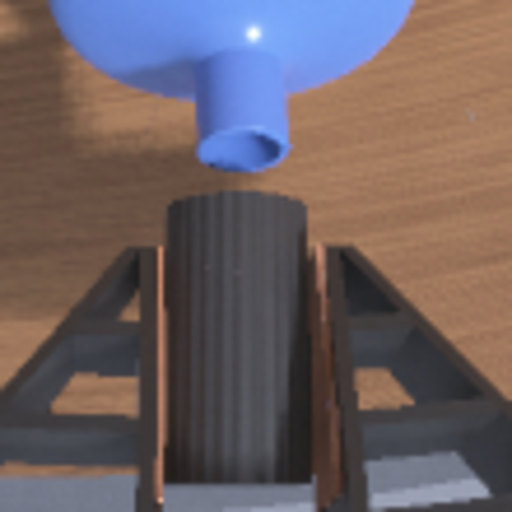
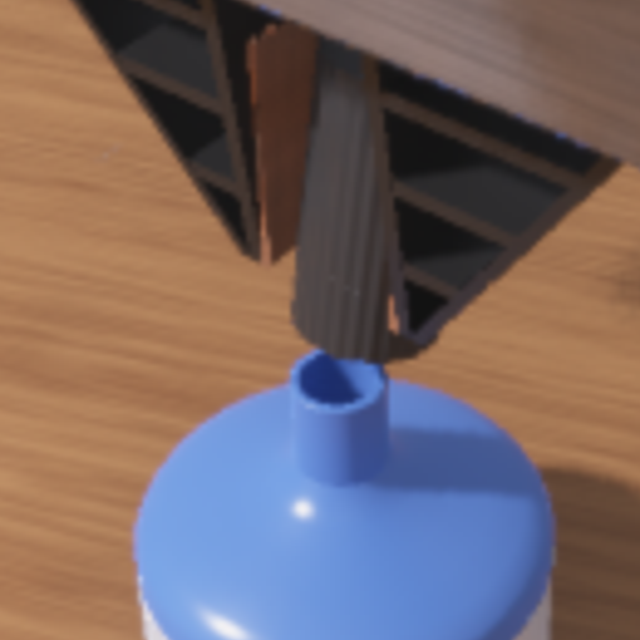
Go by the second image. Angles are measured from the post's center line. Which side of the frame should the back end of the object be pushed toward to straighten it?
Left
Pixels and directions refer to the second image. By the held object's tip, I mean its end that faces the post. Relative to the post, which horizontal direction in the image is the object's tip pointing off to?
Left
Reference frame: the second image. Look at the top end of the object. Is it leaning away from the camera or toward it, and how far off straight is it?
Away from the camera, 7.2 degrees
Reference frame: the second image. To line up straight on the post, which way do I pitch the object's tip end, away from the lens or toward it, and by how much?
Away from the lens, 7.2°
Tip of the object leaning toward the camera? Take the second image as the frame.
Yes
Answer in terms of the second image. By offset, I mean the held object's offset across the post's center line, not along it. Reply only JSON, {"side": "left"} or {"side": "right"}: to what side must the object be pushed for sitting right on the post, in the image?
{"side": "left"}
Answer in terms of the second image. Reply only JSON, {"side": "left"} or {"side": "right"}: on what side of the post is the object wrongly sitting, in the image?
{"side": "right"}
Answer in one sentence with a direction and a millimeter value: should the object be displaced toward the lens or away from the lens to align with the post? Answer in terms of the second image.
It should be displaced 2.5 mm toward the lens.
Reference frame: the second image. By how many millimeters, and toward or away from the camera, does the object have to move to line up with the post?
2.5 mm toward the camera.
